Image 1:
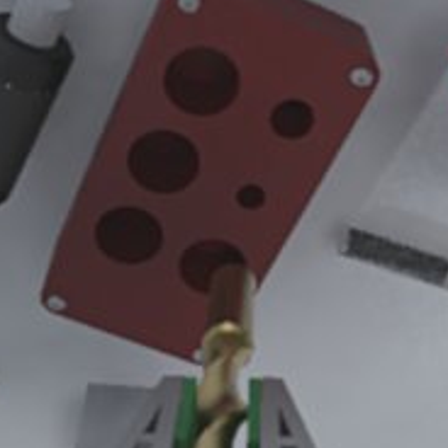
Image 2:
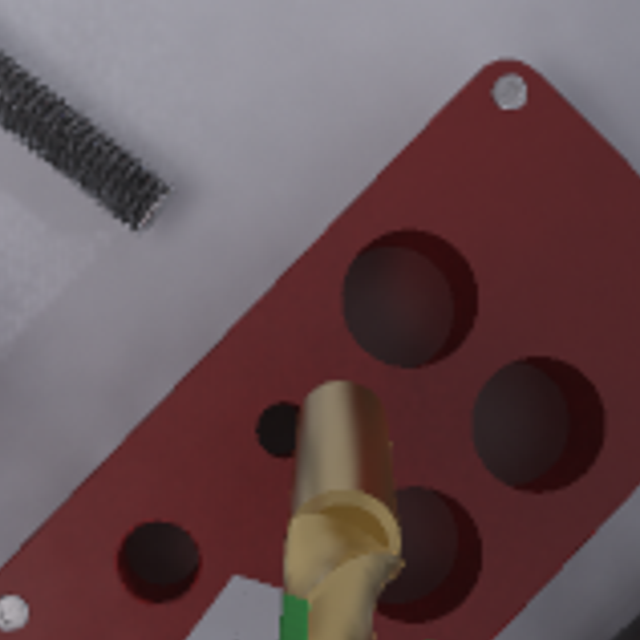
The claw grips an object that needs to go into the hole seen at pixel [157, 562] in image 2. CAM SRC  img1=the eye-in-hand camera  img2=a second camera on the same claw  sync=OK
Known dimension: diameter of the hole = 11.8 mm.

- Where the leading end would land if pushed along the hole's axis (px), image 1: (234, 206)
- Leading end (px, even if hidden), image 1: (233, 283)
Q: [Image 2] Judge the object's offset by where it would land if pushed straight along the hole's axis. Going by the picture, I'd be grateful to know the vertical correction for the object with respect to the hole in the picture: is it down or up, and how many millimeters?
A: Down, 20.3 mm
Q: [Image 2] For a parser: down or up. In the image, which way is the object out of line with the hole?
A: up
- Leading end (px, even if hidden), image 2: (342, 422)
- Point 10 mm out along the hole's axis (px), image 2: (155, 569)
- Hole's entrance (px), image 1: (292, 120)
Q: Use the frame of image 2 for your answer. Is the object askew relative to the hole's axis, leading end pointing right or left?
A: Right
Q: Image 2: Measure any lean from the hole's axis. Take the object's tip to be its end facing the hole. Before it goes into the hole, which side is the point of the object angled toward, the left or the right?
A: It's angled toward the right.
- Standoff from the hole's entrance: 37.3 mm
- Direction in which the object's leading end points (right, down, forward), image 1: [0.09, -0.38, 0.92]
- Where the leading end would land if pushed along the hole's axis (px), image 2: (321, 420)
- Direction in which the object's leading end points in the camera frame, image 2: [0.00, -0.30, 0.95]
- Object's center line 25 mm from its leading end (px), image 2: (342, 488)
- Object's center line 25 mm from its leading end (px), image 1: (230, 319)
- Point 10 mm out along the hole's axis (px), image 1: (294, 136)
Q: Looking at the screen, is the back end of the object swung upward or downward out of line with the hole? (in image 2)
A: downward
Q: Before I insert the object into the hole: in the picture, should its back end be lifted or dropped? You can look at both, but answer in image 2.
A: Lifted
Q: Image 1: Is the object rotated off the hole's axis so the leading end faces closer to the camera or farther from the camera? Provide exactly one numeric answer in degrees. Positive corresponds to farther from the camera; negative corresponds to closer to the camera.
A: 16.1
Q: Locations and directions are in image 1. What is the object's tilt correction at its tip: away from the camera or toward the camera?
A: The tip needs 16.1° toward the camera.
